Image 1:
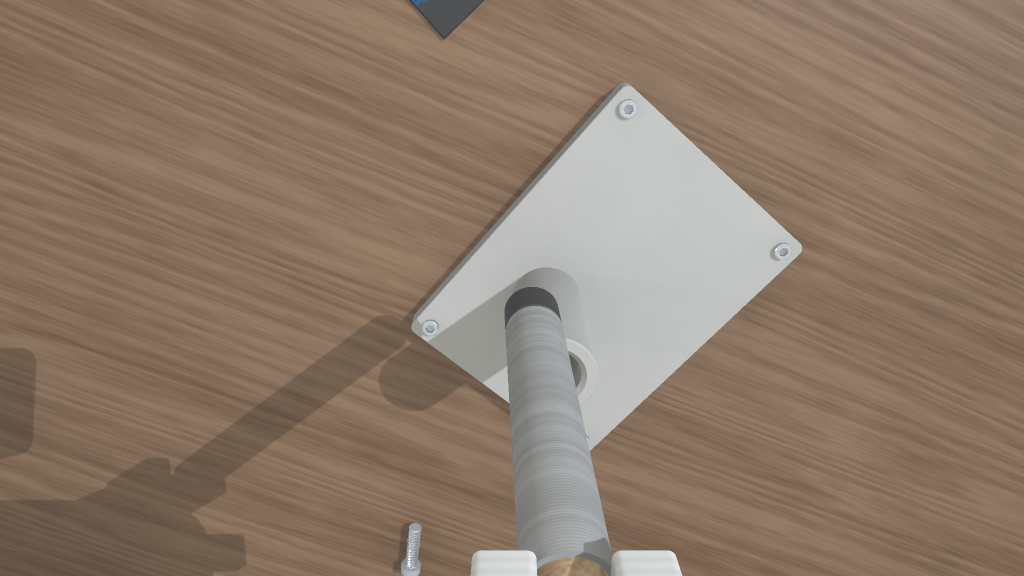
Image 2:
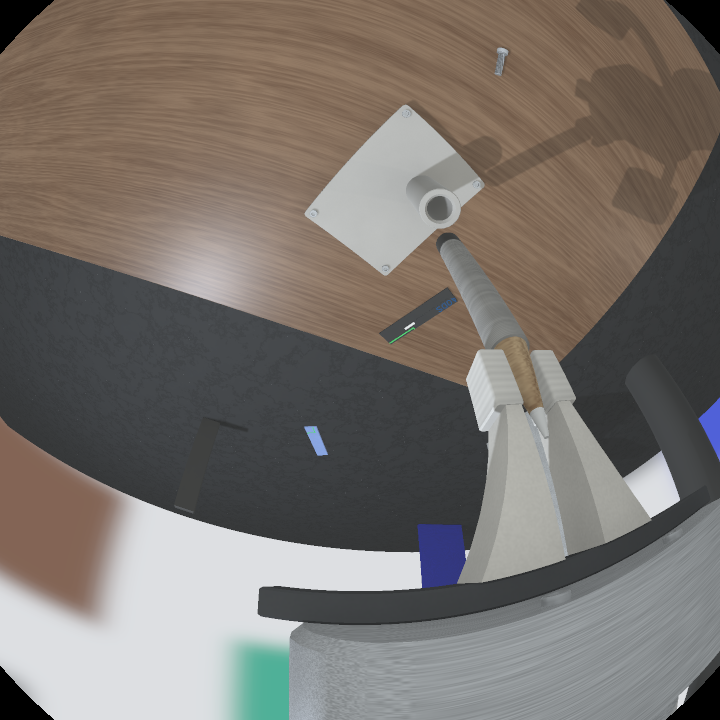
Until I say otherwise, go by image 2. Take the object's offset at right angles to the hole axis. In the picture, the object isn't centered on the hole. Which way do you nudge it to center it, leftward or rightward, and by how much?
Leftward, 7 mm
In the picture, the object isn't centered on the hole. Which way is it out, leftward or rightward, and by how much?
Rightward, 7 mm
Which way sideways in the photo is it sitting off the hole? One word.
right
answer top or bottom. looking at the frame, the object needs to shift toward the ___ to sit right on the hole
top
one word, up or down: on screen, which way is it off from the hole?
down
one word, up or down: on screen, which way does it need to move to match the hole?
up
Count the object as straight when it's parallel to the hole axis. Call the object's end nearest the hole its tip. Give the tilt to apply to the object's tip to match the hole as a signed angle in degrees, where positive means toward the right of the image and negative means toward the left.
-2°
